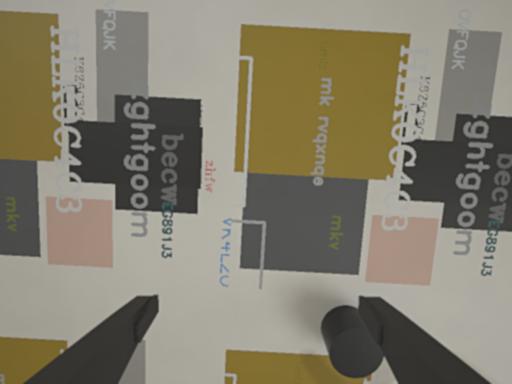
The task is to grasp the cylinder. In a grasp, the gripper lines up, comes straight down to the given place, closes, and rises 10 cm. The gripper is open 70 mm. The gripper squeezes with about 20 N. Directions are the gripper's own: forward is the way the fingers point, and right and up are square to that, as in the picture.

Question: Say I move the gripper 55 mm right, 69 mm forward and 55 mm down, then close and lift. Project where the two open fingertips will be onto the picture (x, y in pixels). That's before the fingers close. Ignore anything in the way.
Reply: [291, 336] and [412, 337]

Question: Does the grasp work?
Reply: Yes

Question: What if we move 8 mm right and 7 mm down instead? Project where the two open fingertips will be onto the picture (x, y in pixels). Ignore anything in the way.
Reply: [183, 320] and [380, 322]

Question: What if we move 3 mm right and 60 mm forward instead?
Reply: [198, 249] and [330, 249]

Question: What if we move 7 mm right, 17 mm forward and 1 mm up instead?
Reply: [190, 281] and [364, 282]

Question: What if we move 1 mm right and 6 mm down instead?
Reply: [162, 318] and [359, 319]

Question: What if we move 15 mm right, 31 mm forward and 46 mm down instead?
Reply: [214, 363] and [365, 364]

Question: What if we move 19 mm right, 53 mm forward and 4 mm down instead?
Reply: [227, 260] and [363, 261]

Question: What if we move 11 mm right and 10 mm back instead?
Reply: [185, 317] and [403, 318]
